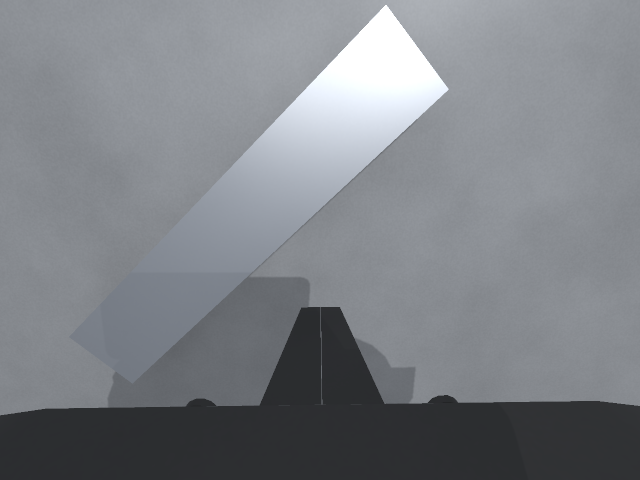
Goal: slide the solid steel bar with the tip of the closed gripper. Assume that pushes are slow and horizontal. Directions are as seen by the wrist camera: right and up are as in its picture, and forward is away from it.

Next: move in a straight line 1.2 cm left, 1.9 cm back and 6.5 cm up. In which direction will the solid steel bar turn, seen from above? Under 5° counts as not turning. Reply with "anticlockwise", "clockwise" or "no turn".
anticlockwise

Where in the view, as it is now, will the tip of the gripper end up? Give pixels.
(280, 115)

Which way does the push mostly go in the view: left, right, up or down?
up

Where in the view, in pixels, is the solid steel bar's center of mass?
(242, 222)

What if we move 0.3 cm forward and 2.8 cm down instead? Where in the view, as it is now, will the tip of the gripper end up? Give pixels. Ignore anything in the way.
(320, 381)

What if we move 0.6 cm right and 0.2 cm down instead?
(337, 317)

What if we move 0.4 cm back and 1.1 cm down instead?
(320, 344)

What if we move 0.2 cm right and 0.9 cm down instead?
(326, 334)
